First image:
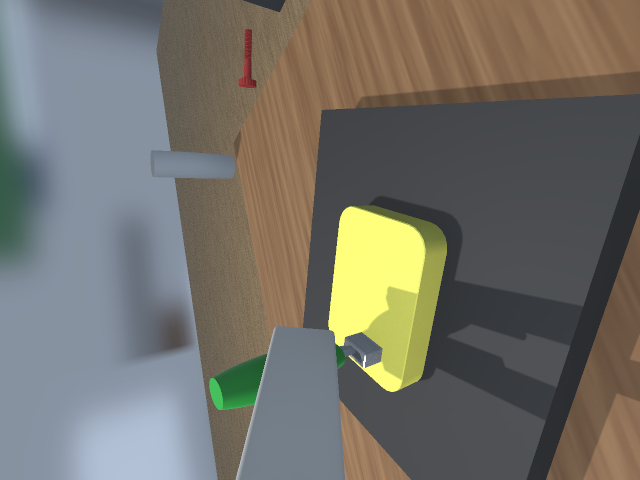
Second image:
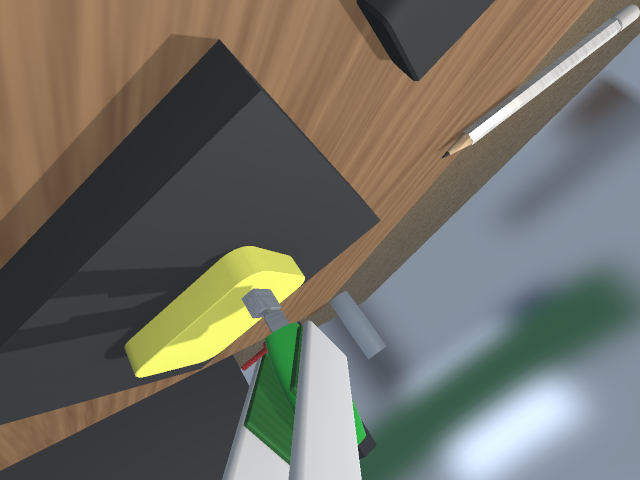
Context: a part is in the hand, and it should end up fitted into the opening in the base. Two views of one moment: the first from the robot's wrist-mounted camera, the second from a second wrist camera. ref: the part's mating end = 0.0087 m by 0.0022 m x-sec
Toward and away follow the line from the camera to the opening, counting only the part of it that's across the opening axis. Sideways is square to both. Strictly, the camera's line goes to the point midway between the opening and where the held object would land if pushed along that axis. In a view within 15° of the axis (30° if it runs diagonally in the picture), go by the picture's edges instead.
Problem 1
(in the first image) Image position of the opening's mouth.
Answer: [353, 352]
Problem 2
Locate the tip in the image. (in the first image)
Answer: [349, 348]
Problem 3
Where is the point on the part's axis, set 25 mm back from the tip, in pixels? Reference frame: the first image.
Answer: [292, 367]
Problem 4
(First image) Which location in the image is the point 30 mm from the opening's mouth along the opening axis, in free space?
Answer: [282, 377]
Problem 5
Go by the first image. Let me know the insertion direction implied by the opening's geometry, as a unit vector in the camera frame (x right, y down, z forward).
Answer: [0.83, -0.07, 0.55]
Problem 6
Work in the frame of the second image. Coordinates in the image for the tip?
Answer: [270, 313]
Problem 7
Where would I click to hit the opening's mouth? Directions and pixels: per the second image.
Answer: [267, 313]
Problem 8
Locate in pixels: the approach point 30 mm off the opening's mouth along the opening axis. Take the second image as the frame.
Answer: [312, 388]
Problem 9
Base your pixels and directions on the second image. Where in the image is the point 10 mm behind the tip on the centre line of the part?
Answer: [284, 336]
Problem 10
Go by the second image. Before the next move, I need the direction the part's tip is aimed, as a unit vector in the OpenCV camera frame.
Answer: [-0.55, -0.75, 0.36]
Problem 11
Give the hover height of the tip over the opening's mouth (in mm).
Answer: 0.1
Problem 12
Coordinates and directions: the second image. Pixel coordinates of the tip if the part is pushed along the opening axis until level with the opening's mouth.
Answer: [270, 313]
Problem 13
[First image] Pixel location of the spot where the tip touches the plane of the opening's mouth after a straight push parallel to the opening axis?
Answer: [349, 348]
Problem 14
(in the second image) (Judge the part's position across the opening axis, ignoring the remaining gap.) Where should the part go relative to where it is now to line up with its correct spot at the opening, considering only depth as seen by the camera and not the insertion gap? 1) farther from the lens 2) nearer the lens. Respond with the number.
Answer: 2
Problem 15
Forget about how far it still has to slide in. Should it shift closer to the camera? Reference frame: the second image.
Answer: Yes
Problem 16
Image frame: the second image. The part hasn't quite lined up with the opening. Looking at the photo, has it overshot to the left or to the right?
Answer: It has overshot to the right.
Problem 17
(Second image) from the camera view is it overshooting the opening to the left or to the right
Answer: to the right
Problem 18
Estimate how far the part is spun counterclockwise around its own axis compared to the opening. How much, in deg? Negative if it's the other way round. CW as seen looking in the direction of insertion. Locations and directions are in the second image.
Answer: 25
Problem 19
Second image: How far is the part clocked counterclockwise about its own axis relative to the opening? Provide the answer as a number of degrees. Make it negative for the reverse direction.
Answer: 25
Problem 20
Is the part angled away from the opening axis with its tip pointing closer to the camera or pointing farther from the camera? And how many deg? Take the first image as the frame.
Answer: 0°
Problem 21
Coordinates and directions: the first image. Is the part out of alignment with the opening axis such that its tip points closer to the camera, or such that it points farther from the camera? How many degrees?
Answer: 0°
